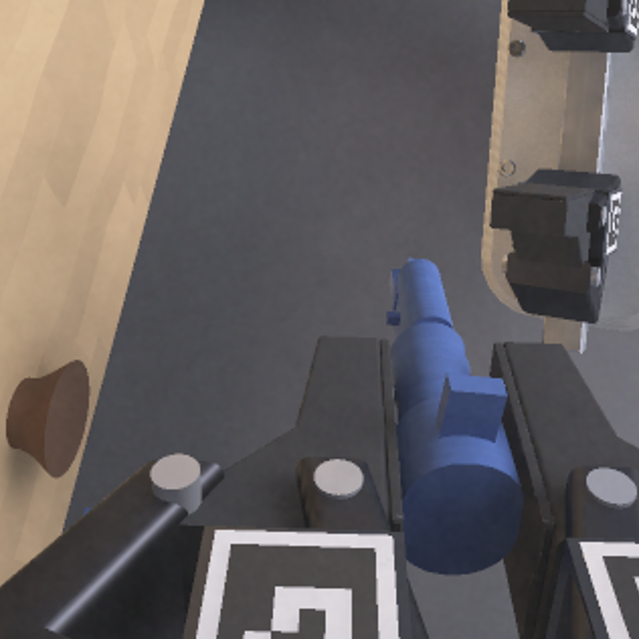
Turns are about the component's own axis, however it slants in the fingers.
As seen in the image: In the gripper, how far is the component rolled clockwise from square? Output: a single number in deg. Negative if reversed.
6
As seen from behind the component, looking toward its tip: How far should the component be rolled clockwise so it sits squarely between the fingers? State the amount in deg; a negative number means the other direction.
-6
